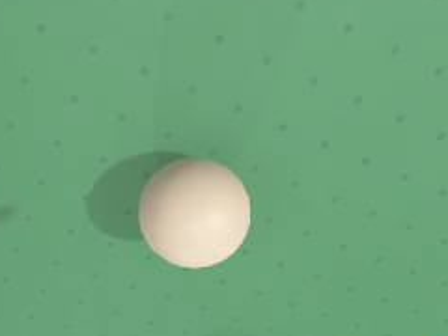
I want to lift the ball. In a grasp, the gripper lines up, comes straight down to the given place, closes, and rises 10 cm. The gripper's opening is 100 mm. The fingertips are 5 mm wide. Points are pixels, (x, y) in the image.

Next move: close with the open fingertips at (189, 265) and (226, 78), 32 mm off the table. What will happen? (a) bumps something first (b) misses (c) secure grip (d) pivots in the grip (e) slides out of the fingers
c
